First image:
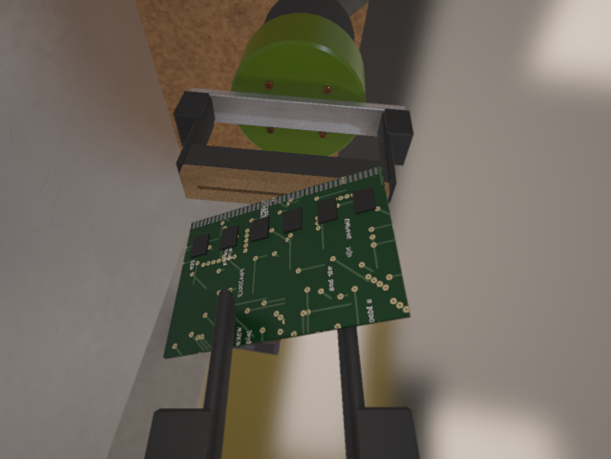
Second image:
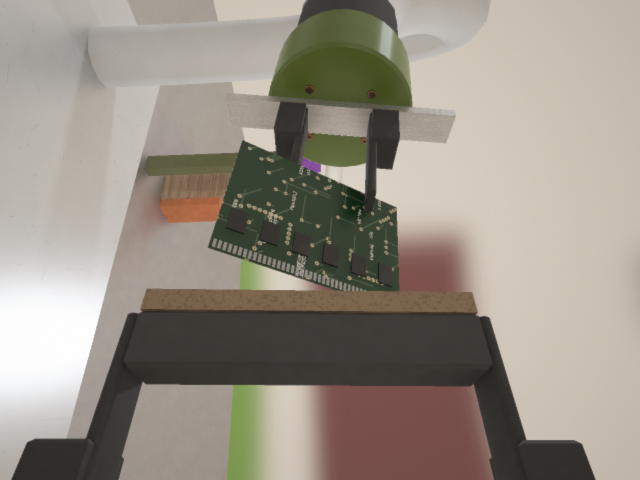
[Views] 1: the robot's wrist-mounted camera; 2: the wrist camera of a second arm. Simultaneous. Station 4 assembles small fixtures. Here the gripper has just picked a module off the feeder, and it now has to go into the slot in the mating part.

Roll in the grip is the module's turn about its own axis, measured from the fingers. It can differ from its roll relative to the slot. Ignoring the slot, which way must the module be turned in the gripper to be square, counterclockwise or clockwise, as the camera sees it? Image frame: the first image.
It must be turned clockwise in the gripper.
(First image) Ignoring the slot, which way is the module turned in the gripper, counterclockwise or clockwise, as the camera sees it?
It's turned counterclockwise in the gripper.
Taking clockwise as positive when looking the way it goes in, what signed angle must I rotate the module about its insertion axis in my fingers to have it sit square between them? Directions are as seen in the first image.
26°
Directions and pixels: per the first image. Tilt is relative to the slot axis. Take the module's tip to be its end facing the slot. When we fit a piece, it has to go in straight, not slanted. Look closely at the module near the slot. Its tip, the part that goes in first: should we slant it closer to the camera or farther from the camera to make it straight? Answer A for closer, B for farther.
B
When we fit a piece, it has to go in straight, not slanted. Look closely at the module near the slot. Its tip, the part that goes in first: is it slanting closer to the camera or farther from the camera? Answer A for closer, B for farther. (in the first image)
A
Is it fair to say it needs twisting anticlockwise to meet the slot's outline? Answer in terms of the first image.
No
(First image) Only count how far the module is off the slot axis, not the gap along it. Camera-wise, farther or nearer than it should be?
Nearer
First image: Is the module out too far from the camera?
No
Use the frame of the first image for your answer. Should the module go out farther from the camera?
Yes
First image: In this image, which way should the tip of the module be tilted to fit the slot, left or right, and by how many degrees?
Right, 6 degrees
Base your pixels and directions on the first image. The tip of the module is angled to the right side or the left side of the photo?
It is angled to the left side.
